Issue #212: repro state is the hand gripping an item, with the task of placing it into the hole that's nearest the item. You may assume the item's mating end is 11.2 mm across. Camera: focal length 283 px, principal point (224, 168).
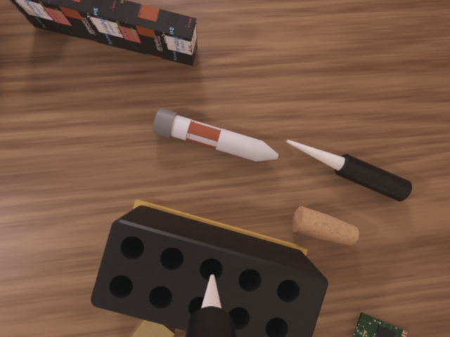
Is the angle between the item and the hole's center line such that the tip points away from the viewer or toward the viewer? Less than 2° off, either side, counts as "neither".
neither

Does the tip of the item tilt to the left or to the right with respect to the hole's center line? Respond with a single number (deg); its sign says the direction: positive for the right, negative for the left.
0

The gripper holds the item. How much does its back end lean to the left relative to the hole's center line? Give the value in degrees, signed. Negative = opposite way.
0

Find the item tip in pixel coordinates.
(212, 276)

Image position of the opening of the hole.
(211, 269)

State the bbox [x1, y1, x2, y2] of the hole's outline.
[199, 258, 222, 280]

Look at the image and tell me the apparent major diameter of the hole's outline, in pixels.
23

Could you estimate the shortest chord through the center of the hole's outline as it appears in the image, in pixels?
23

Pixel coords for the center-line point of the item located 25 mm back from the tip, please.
(211, 299)

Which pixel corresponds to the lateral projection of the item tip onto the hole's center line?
(210, 276)

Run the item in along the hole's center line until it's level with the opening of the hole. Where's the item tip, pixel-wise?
(212, 270)
